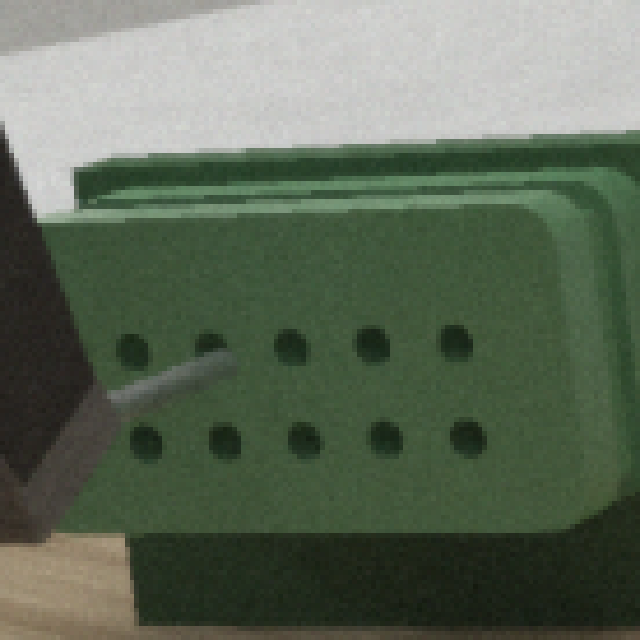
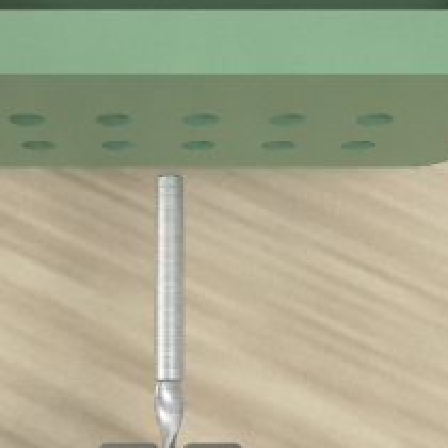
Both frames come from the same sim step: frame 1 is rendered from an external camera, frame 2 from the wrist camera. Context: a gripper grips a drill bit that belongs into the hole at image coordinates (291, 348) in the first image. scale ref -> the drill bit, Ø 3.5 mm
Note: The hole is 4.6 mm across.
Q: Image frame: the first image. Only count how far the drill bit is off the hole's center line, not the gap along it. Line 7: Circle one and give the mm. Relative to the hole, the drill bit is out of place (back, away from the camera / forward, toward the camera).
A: Back, away from the camera, 3.7 mm
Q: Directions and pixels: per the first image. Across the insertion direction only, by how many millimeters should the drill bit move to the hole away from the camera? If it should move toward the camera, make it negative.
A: -3.7 mm
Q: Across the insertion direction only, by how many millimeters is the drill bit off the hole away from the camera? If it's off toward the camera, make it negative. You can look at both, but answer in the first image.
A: +3.7 mm
